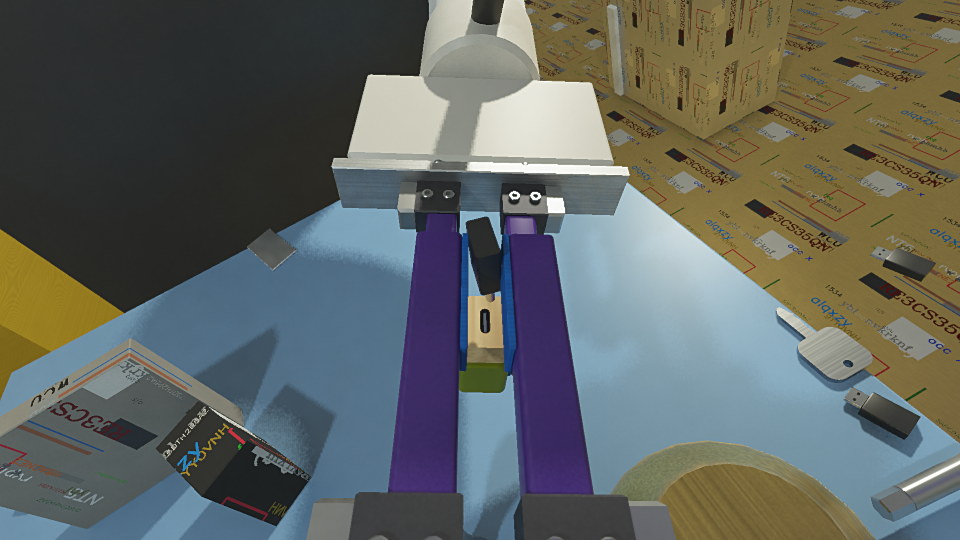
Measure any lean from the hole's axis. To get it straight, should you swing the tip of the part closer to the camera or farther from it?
closer
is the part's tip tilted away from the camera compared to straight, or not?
yes
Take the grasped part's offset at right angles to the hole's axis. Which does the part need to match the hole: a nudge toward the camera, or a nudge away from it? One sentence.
It needs a nudge toward the camera.
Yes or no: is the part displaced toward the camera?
No
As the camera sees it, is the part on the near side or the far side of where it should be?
the far side
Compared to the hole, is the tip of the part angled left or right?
Right.
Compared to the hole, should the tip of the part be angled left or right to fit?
Left.
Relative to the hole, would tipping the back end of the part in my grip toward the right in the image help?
Yes
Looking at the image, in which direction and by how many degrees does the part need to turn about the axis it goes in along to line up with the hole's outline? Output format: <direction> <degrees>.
clockwise 13.8
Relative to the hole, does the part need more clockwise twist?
Yes.
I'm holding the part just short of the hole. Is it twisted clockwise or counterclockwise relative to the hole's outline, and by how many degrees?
Counterclockwise, 13.8 degrees.
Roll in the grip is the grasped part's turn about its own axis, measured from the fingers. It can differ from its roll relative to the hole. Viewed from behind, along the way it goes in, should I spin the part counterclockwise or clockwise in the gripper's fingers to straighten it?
clockwise
